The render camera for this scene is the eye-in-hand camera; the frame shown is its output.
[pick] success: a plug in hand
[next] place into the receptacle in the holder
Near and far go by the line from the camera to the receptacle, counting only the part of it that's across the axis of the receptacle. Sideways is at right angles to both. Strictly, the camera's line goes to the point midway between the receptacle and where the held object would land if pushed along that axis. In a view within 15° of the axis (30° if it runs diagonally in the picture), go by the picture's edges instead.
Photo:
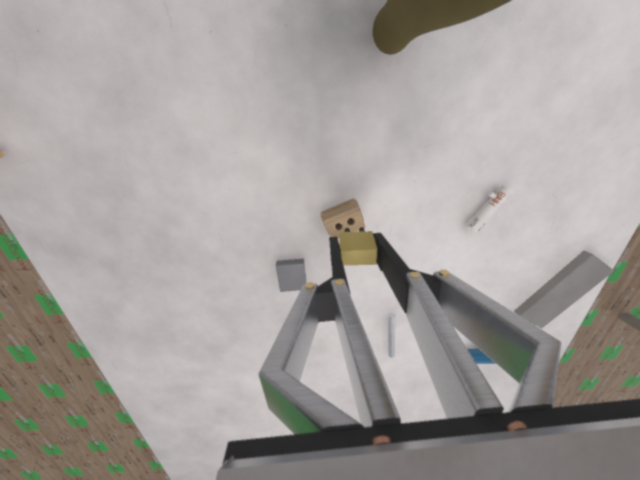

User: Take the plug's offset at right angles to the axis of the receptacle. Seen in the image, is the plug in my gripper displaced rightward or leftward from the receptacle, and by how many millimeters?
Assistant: Rightward, 5.8 mm
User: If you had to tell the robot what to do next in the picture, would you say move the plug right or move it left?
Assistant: I'd say move it left.
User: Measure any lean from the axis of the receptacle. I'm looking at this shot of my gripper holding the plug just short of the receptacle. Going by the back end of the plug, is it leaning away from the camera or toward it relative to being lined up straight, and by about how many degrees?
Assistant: Away from the camera, 3°
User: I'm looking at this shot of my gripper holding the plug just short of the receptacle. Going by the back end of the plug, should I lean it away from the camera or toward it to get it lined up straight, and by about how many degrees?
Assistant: Toward the camera, 3°
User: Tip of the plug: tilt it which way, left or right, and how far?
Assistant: 8° to the left
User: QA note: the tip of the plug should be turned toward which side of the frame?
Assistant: Left
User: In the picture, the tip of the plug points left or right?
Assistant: right
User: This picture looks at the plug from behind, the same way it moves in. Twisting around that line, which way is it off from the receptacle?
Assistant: Clockwise.
